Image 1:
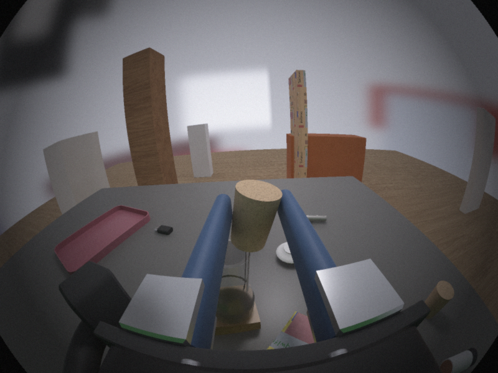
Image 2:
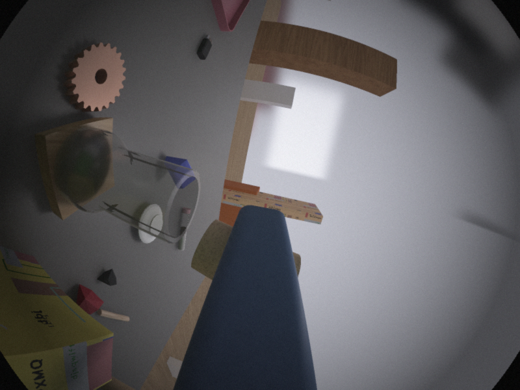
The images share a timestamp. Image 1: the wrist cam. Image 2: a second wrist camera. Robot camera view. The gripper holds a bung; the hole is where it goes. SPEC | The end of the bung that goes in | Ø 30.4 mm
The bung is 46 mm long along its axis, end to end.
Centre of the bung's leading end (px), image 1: [248, 239]
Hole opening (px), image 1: [228, 252]
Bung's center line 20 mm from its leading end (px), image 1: [252, 220]
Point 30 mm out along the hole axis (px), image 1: [227, 222]
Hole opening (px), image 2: [184, 207]
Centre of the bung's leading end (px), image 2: [204, 243]
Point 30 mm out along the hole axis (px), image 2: [243, 228]
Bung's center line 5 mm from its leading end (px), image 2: [213, 248]
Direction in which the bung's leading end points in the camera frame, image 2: [-0.90, -0.43, 0.03]
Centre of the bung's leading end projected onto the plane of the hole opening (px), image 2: [181, 235]
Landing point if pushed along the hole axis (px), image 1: [247, 252]
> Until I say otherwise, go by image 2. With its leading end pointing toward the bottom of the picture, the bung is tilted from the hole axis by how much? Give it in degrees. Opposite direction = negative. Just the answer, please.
-8
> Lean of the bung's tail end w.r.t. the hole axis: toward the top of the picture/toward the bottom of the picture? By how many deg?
8° down
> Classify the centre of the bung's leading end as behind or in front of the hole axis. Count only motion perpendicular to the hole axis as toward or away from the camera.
Behind
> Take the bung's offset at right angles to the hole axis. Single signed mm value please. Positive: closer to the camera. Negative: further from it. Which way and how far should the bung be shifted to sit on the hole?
9.5
